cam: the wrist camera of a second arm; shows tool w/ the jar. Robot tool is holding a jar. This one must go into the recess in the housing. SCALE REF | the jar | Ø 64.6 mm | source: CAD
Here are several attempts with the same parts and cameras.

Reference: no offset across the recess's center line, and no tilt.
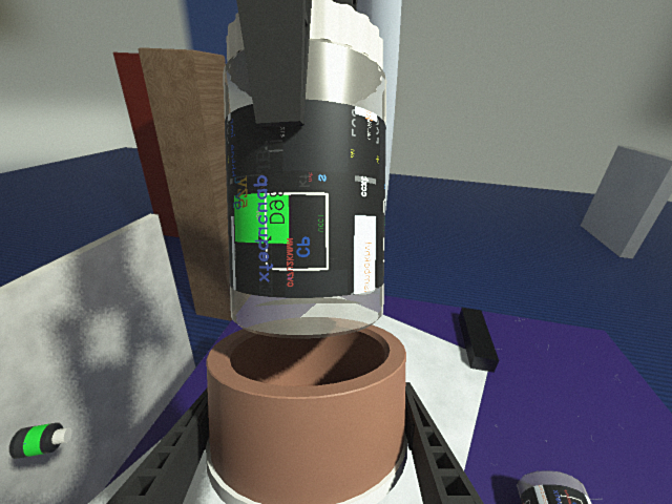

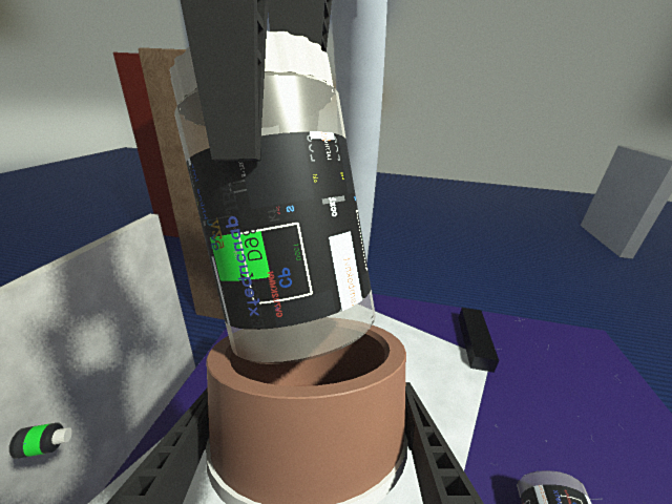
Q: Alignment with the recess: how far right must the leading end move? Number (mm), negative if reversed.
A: 1.5

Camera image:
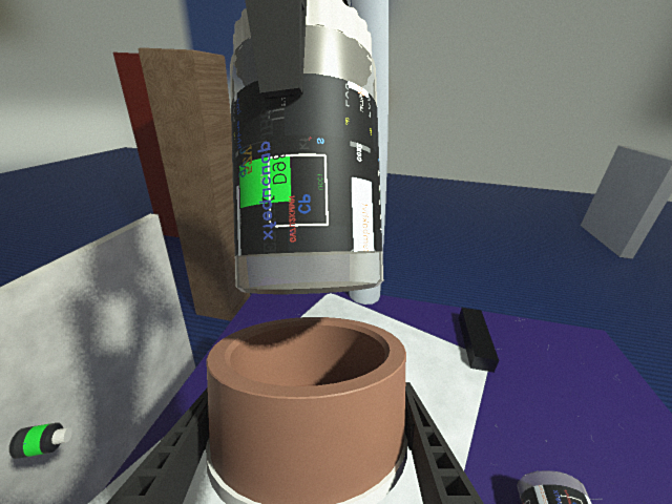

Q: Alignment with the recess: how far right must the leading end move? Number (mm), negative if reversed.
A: -1.1

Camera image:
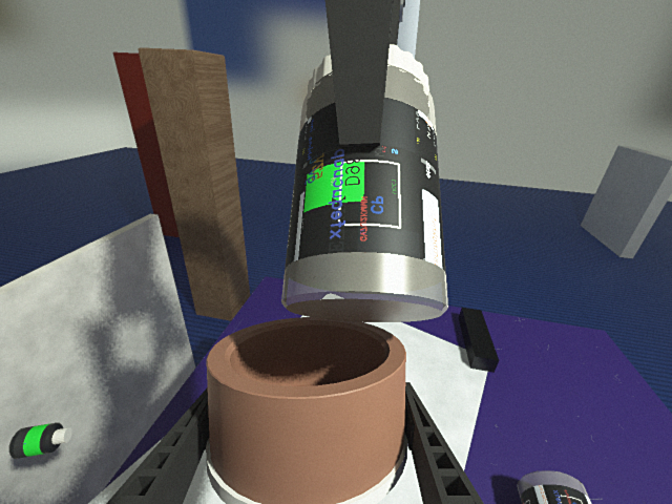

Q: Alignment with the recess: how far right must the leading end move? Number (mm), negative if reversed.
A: -22.5

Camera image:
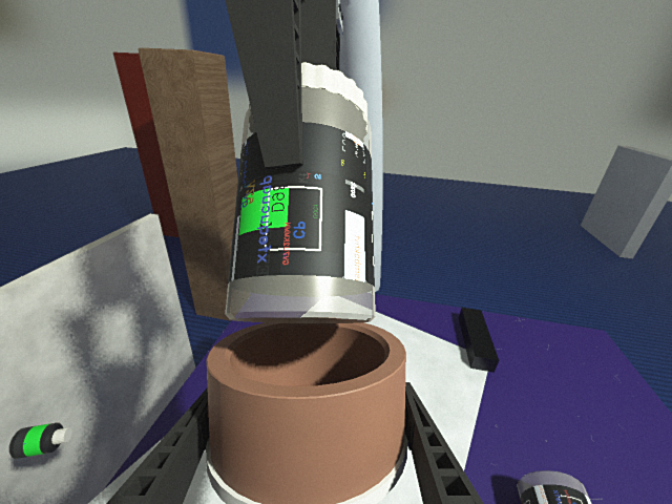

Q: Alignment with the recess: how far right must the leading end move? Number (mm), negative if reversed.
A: 3.1

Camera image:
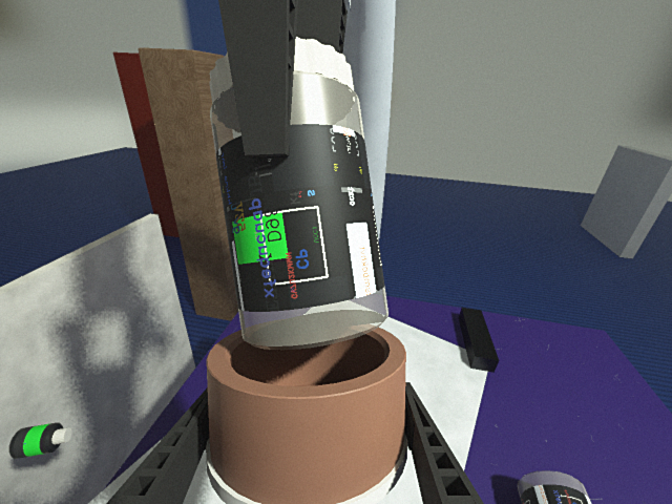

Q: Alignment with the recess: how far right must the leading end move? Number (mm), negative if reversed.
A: -3.7

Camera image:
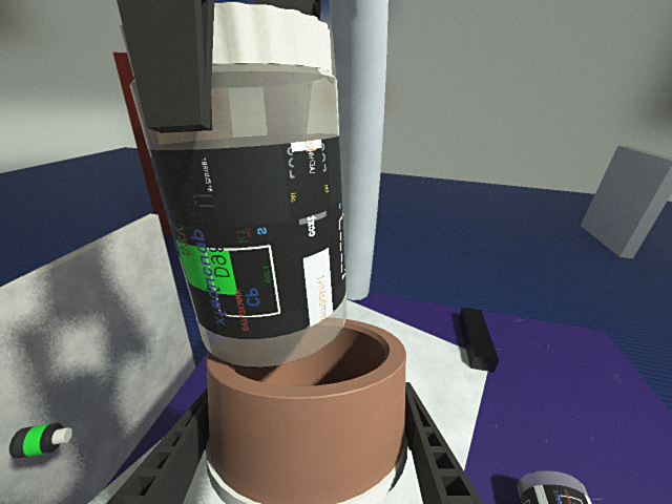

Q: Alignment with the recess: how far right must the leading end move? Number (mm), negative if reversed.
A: 14.0

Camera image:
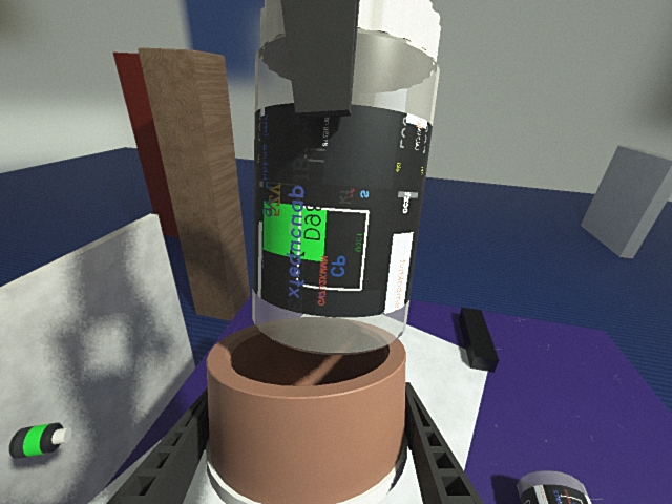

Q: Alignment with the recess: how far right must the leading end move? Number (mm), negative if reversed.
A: -9.0
